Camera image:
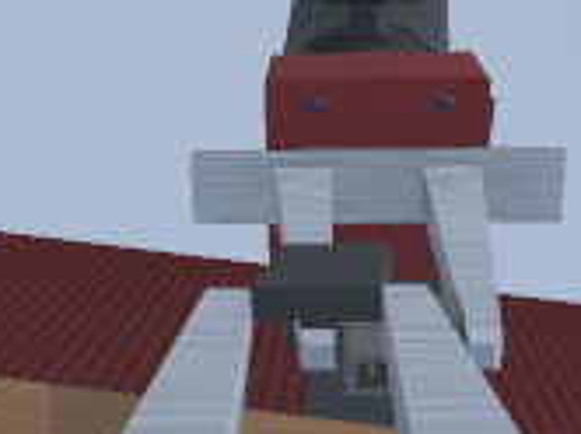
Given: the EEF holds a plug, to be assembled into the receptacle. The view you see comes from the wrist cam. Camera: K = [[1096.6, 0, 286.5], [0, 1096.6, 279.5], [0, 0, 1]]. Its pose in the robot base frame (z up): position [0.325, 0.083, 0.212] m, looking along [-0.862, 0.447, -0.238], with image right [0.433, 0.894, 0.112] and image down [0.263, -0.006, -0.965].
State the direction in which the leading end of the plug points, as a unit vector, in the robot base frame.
[-0.81, 0.58, 0.08]

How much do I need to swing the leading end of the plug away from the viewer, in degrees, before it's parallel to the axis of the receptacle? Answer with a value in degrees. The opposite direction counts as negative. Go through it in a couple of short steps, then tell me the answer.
Leading end at (337, 256)
20 mm back along its center line: (320, 294)
If it were straight, that would be at (343, 305)
The difference has a component of 14.1 px toward the viewer
At about 6.48 px/mm, that's 14.1 / 6.48 = 2.2 mm
Its rear end leans asin(2.2 / 20) = 6° that way, so its leading end points away from the viewer
So: -6

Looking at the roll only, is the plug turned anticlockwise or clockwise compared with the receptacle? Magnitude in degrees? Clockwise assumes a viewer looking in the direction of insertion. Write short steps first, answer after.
Across its leading end, its midline runs from (285, 255) to (391, 256)
Matched to the receptacle, that would run from (285, 254) to (391, 257)
So it's rolled about 2° anticlockwise
So: 2° anticlockwise

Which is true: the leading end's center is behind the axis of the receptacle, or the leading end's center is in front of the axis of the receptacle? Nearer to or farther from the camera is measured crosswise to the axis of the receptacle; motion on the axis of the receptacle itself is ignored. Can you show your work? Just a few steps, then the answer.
Leading end at (337, 256), receptacle at (406, 374)
Gap along the axis ≈ 12.9 mm
Pushed straight in, it lands at (335, 229)
Its miss has a component of 154.4 px toward the viewer
Scale that way ≈ 5.26 px/mm
Offset = 154.4 / 5.26 = 29.4 mm
So: In front

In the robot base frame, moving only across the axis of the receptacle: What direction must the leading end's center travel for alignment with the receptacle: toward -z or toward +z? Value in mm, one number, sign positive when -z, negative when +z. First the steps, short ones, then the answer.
Move to the right ≈ 8.0 mm, along [0.44, 0.85, 0.29]
Move away from the viewer ≈ 29.4 mm, along [0.00, 0.32, -0.95]
z: 8.0 × 0.29 + 29.4 × -0.95 = -25.6 mm
So: 25.6

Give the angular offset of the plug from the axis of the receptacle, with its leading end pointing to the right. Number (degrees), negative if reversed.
9

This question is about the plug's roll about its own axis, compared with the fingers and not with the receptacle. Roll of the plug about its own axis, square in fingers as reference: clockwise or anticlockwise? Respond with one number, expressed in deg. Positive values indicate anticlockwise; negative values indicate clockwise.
1

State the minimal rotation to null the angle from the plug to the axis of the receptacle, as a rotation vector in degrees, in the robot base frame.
[3, 3, 10]

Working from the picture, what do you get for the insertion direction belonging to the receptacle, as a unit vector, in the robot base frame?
[-0.90, 0.42, 0.14]

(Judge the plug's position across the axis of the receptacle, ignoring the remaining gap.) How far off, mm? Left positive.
8.0 mm

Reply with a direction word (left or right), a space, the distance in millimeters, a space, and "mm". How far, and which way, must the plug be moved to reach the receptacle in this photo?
right 8.0 mm

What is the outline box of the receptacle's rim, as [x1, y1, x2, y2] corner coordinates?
[356, 360, 456, 387]

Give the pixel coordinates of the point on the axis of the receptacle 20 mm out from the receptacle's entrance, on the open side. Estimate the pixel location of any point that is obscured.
(417, 429)

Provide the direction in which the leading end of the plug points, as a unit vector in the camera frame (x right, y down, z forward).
[0.17, -0.29, 0.94]

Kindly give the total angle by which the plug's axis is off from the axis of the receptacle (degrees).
11
